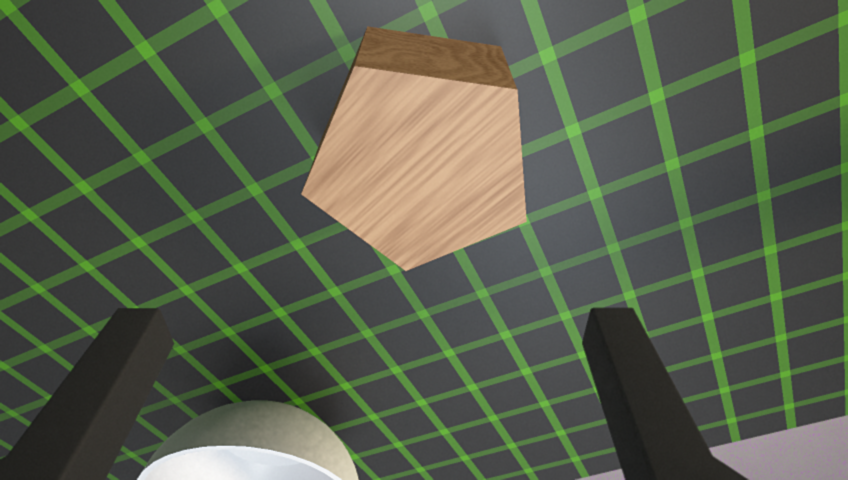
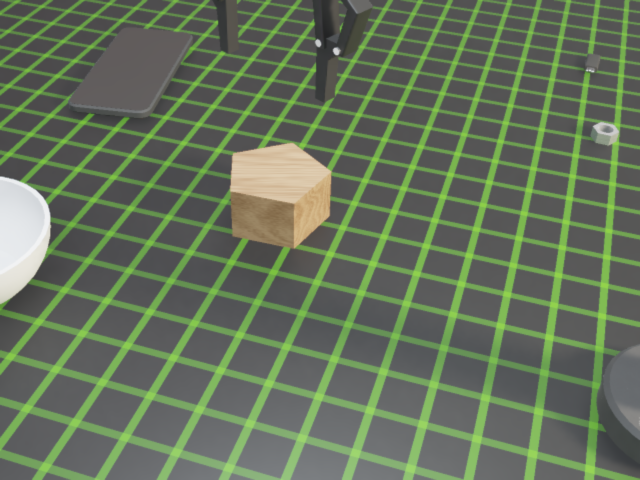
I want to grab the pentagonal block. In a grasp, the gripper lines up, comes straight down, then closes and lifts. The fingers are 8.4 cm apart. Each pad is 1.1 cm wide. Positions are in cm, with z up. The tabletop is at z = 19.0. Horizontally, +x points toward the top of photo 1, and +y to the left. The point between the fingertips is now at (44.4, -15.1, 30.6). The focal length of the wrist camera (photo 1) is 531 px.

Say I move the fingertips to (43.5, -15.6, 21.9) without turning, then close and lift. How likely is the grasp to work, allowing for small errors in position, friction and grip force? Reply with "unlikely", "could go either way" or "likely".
likely

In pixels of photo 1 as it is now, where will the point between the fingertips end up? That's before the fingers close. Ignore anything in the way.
(411, 159)

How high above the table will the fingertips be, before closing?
2.9 cm

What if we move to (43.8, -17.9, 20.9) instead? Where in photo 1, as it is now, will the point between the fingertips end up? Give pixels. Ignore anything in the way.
(476, 139)

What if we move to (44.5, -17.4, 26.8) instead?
(478, 215)

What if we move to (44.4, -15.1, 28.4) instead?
(383, 259)

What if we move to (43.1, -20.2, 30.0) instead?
(611, 347)
